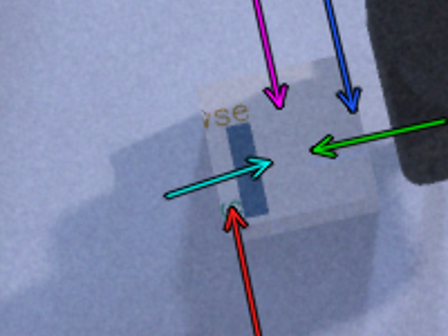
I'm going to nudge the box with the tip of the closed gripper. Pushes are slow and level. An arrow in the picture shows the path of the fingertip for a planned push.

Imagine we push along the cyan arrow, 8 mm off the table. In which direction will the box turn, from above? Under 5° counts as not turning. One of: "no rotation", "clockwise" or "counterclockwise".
no rotation
